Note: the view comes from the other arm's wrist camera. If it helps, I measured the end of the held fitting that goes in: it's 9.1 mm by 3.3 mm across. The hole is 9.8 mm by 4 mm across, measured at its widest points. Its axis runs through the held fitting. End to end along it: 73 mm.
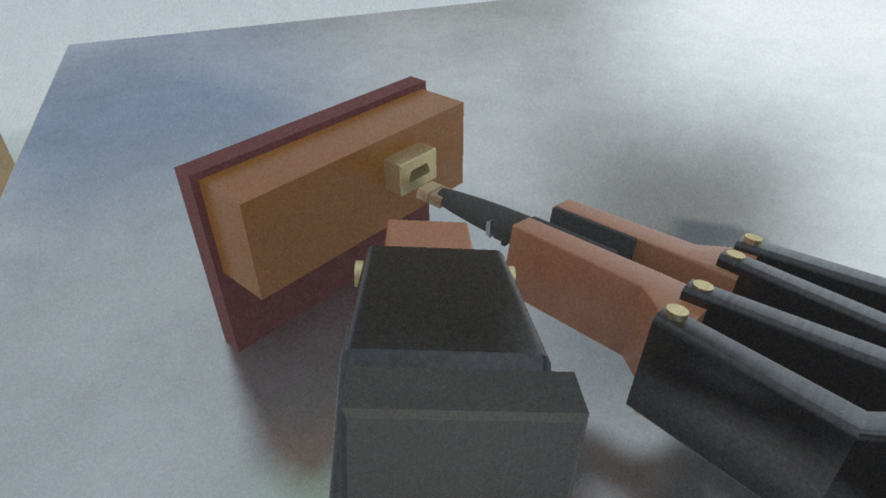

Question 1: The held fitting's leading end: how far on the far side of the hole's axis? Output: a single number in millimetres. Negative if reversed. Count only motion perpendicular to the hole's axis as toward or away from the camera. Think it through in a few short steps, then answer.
Leading end at (425, 188), hole at (419, 172)
Gap along the axis ≈ 2.6 mm
Pushed straight in, it lands at (419, 185)
Its miss has a component of 5.2 px away from the camera
Scale that way ≈ 1.88 px/mm
Offset = 5.2 / 1.88 = 2.8 mm
Answer: 2.8
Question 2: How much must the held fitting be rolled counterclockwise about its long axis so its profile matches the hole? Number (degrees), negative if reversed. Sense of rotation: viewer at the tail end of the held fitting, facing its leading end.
1
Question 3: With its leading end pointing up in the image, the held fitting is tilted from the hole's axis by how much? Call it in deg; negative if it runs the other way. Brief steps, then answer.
Leading end at (425, 188)
30 mm back along its center line: (499, 220)
If it were straight, that would be at (499, 220)
The difference has a component of 0.0 px down in the image
At about 3.36 px/mm, that's 0.0 / 3.36 = 0.0 mm
Its tail end leans asin(0.0 / 30) = 0° that way
Answer: 0
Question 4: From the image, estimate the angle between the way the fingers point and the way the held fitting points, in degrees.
0 deg
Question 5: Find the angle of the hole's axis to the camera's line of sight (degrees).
52 deg
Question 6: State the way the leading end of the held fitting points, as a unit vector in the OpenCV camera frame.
[-0.75, -0.38, 0.54]
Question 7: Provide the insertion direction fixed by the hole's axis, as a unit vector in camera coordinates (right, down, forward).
[-0.75, -0.38, 0.54]
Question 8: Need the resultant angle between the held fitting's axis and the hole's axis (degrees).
0 deg
